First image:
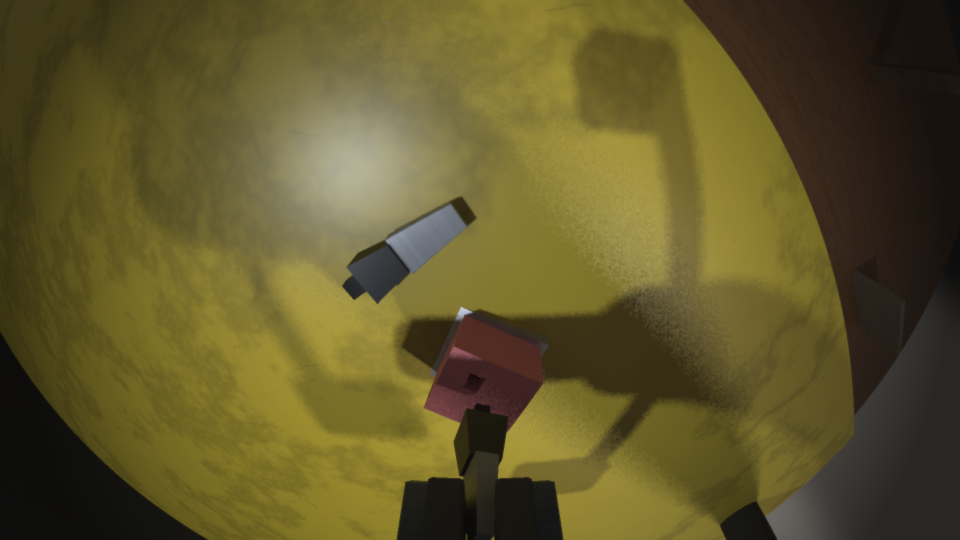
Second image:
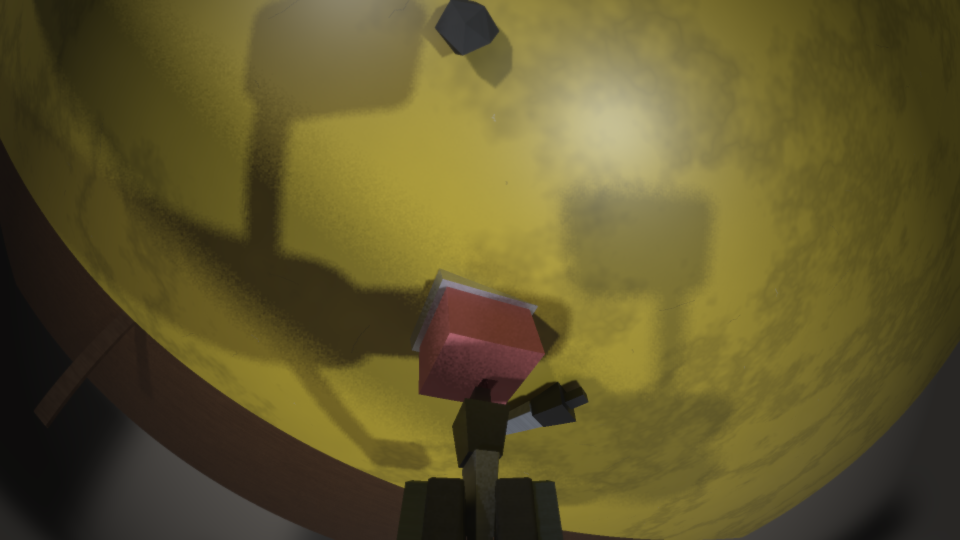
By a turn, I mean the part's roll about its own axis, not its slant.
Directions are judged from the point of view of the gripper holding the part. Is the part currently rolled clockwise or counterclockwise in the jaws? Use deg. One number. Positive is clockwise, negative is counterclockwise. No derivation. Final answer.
16
